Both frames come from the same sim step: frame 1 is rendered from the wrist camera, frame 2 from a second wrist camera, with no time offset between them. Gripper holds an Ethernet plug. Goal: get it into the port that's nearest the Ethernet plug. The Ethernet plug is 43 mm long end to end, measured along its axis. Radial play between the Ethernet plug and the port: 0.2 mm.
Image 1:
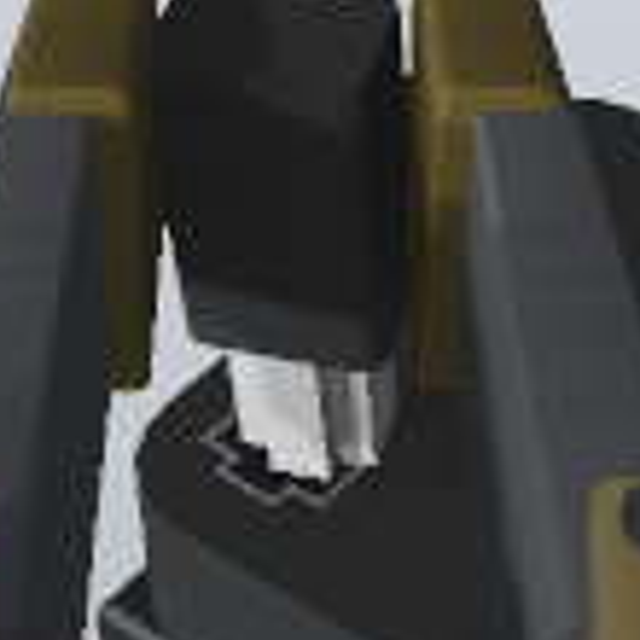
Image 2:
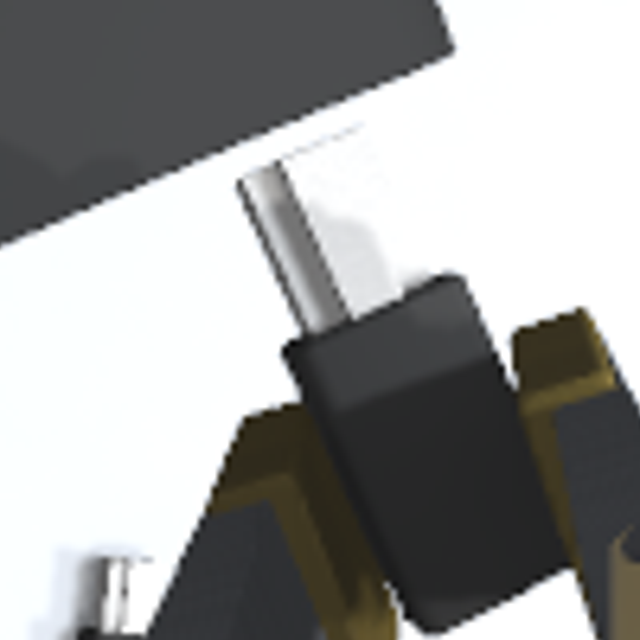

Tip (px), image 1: (320, 426)
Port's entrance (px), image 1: (290, 445)
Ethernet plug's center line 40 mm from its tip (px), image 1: (272, 61)
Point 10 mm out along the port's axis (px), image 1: (287, 362)
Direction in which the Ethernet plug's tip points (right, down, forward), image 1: [0.09, 0.77, 0.64]
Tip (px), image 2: (297, 153)
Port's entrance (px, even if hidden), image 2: (312, 106)
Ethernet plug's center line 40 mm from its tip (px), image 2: (481, 560)
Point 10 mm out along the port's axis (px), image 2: (352, 212)
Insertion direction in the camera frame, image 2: [-0.35, -0.91, -0.21]
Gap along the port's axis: 3 mm
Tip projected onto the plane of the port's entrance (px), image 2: (283, 118)
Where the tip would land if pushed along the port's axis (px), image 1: (321, 453)
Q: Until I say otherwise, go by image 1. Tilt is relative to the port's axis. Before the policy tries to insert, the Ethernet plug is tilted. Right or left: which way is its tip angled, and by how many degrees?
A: Right, 4 degrees
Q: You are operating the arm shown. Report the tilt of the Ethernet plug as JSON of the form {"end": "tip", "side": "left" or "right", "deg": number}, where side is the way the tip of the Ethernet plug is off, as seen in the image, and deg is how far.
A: {"end": "tip", "side": "right", "deg": 4}
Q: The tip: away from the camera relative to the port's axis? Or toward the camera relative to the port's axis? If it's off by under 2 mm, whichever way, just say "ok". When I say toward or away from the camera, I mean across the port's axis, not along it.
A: ok
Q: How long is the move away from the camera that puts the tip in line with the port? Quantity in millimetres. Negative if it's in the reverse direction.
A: 1
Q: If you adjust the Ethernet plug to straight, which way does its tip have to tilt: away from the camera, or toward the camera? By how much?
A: Toward the camera, 5 degrees
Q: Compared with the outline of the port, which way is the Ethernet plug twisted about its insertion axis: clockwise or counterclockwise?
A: It's twisted counterclockwise.
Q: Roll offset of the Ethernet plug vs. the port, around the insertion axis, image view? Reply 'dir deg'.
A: ccw 20
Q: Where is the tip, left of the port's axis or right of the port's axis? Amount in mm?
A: Right, 3 mm
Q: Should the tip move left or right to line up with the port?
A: Left
